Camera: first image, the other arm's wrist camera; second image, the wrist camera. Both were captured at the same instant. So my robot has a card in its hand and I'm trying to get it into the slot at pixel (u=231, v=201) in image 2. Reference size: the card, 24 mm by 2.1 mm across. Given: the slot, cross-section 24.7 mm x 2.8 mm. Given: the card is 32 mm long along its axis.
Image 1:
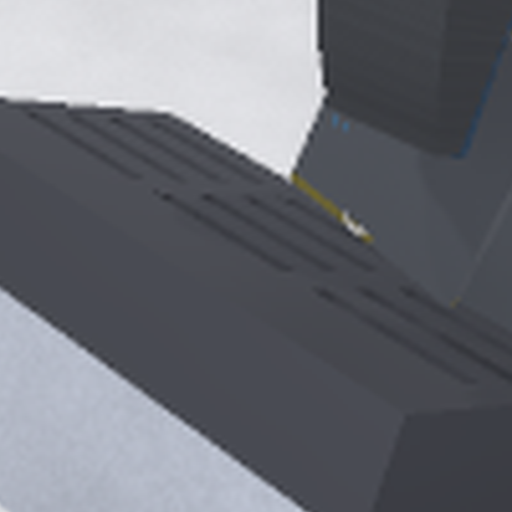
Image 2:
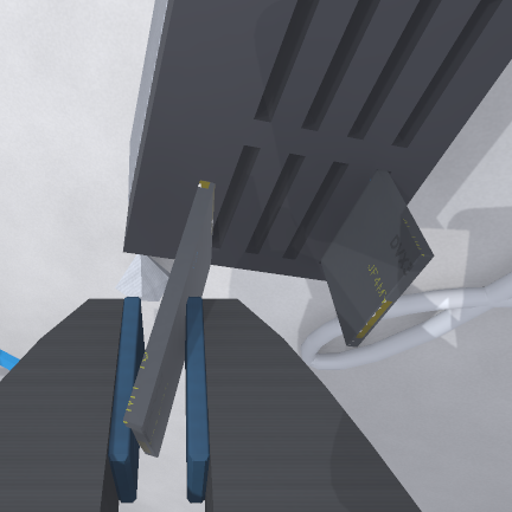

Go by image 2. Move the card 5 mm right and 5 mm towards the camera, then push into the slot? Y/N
No. That move goes the wrong way. Tilt the card's back end 18 deg right and 12 deg towards the camera, pivoting on its leading end. Roll it 12 deg clockwise, as seen from its back end. Move the card 5 mm right and 5 mm away from the camera. Then slide it straight in.
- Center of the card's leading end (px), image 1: [371, 240]
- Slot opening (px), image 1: [393, 335]
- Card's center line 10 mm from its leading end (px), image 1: [404, 172]
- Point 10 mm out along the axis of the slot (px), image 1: [421, 254]
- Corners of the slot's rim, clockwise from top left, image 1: [311, 290], [327, 289], [480, 383], [465, 384]
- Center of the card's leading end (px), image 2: [206, 226]
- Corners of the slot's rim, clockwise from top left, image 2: [244, 145], [260, 148], [220, 248], [206, 246]
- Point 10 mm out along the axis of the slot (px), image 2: [236, 241]
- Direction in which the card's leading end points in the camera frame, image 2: [0.27, -0.79, 0.55]
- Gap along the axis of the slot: 10 mm
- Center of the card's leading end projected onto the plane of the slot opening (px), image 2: [203, 184]
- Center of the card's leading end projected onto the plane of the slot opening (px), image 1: [342, 325]
